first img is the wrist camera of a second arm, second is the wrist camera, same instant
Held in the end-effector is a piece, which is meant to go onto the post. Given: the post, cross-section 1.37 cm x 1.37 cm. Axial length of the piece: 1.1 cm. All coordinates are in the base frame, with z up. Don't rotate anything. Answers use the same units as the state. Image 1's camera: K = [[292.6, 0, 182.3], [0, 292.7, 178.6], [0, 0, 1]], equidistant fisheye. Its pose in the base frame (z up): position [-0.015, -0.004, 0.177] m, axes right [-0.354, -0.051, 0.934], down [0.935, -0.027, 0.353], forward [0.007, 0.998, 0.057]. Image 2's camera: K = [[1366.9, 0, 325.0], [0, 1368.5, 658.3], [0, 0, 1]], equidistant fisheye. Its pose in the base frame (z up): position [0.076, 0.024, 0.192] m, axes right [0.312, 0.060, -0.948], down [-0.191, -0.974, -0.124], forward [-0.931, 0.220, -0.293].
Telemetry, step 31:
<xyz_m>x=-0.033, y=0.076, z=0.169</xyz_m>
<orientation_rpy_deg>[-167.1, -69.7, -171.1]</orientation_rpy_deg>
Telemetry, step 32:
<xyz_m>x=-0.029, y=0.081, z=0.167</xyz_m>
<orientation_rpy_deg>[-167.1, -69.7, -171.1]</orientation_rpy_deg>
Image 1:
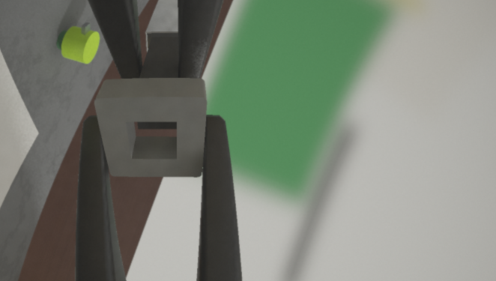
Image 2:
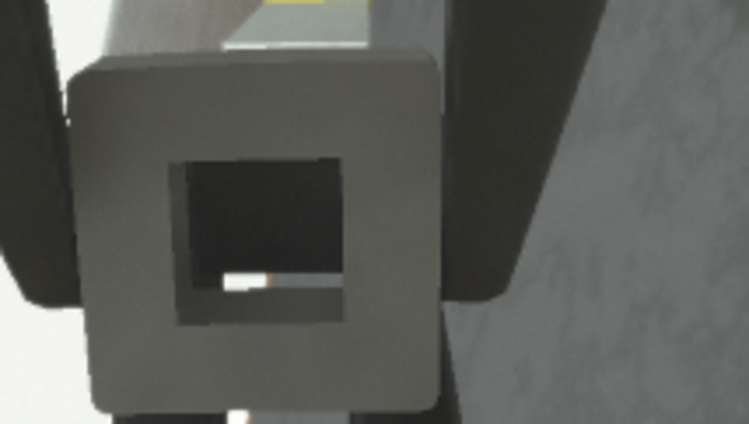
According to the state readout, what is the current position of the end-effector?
x=-0.029, y=0.081, z=0.167

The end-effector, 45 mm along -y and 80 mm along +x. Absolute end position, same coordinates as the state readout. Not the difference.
x=0.051, y=0.036, z=0.167

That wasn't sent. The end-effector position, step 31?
x=-0.033, y=0.076, z=0.169

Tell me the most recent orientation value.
[-167.1, -69.7, -171.1]

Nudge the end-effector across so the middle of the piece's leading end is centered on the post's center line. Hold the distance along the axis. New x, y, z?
x=-0.029, y=0.081, z=0.167
